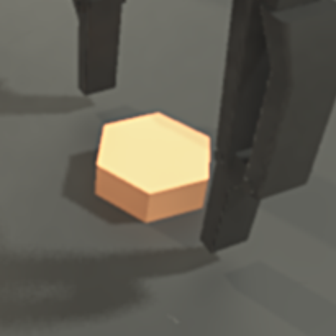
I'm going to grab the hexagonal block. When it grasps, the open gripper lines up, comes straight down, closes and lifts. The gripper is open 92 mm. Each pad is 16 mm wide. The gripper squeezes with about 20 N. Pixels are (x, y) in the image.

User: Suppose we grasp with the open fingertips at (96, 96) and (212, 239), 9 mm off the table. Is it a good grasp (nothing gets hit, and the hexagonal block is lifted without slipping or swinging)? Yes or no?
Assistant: Yes
